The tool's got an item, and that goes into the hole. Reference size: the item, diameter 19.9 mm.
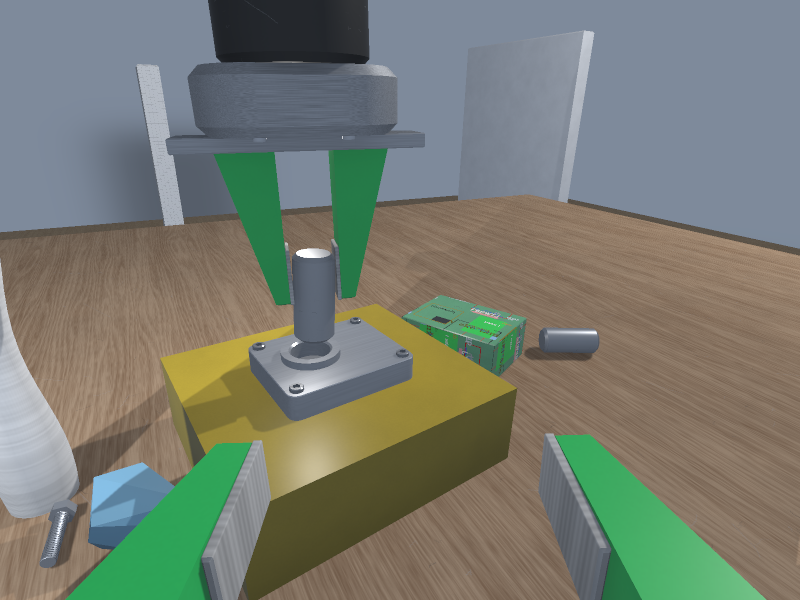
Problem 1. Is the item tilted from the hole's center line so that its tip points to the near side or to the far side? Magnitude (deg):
0°
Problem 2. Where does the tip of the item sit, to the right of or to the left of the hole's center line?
right
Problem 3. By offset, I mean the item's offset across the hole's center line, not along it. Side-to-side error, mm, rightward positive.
2.4 mm
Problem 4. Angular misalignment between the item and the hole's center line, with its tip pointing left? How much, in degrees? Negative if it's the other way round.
2
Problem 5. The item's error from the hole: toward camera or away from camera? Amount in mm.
Toward camera, 6.7 mm.
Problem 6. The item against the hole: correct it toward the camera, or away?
away
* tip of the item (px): [314, 336]
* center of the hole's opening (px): [310, 348]
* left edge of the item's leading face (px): [298, 336]
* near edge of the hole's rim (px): [311, 358]
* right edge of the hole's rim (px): [330, 347]
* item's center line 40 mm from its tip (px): [313, 259]
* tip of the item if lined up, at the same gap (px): [309, 330]
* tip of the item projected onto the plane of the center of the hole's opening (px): [315, 354]
